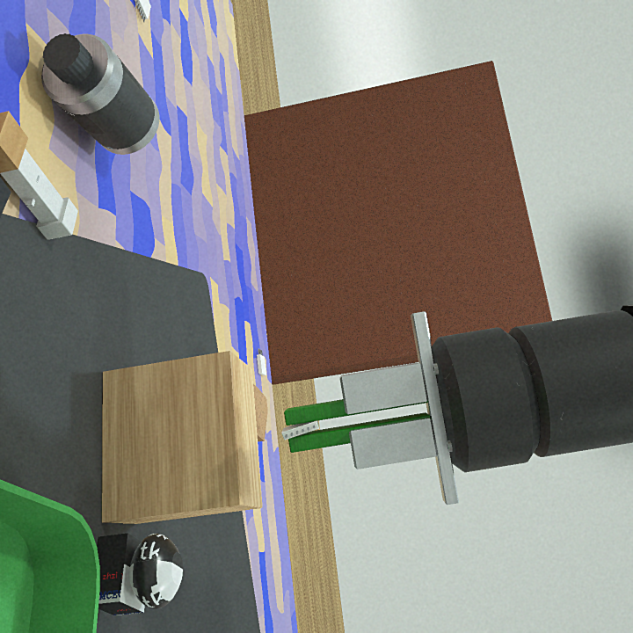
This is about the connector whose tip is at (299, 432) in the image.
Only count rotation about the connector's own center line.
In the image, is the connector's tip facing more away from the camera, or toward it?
toward

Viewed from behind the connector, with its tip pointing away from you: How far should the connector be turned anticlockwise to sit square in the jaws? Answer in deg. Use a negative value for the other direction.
9

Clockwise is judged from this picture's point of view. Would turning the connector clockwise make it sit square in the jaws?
yes
